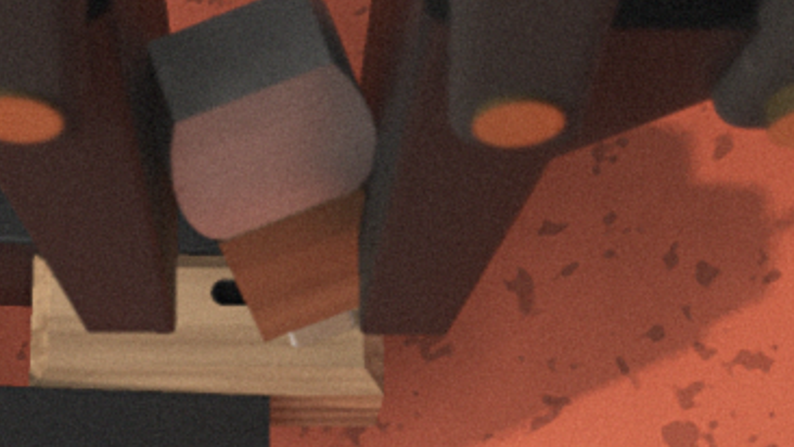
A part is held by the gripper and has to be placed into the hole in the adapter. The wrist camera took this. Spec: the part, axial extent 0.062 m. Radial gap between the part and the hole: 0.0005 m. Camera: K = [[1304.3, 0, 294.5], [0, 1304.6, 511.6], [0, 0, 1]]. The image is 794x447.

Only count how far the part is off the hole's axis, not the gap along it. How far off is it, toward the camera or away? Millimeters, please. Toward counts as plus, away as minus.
+4 mm
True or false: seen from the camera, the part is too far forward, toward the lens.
True
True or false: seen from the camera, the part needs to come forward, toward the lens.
False
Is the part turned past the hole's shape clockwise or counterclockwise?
counterclockwise
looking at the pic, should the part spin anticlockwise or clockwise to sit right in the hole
clockwise
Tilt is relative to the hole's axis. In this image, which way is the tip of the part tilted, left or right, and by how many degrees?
Right, 7 degrees
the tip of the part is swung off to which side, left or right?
right
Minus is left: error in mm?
8 mm
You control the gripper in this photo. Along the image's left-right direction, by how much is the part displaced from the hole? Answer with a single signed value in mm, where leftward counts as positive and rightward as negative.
-8 mm
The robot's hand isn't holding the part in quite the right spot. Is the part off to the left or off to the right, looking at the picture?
It's off to the right.
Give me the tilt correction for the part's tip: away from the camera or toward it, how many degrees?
Toward the camera, 3°
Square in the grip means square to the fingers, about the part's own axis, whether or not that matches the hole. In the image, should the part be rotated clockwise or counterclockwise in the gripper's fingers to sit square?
clockwise
